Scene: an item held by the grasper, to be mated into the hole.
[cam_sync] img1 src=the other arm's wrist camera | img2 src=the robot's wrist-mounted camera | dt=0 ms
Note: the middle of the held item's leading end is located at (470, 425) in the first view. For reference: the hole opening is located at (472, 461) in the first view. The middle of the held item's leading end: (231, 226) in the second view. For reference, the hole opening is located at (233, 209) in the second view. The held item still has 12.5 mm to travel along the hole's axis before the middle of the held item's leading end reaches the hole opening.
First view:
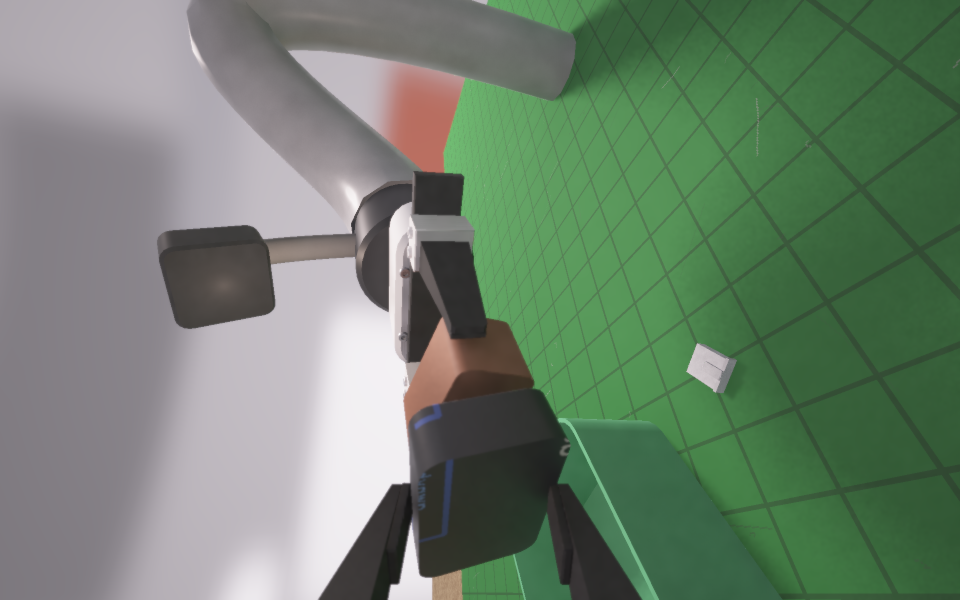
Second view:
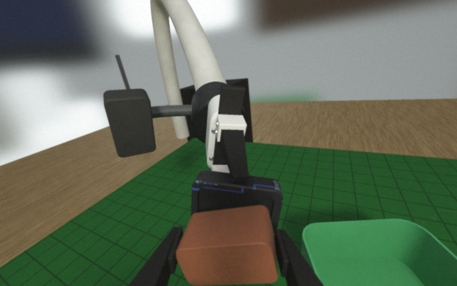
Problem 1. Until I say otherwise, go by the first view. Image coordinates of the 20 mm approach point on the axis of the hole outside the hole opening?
(456, 408)
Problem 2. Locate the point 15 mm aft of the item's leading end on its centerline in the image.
(460, 389)
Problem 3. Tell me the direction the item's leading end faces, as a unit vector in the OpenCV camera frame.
[0.24, 0.60, -0.76]
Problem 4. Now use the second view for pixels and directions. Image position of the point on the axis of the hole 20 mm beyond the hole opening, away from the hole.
(230, 231)
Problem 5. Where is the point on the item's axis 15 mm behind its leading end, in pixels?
(228, 246)
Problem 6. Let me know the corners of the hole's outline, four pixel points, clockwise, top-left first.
(197, 186), (275, 196), (268, 232), (196, 221)
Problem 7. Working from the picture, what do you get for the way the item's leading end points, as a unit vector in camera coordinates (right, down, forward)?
[0.14, -0.36, 0.92]
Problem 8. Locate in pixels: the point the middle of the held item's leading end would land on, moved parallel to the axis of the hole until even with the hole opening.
(233, 212)
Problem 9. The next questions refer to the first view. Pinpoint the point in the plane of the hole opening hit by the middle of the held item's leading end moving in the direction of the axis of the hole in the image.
(481, 459)
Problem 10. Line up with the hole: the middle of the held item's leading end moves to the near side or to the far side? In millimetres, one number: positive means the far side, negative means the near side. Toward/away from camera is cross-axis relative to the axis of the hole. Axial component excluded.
-0.7
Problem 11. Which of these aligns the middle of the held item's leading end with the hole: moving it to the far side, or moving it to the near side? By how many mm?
0.7 mm to the near side
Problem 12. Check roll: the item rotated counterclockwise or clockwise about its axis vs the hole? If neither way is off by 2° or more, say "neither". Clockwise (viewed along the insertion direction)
Counterclockwise
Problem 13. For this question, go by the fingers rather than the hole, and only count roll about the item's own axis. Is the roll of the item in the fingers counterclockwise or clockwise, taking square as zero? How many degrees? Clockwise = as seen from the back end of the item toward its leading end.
16° counterclockwise
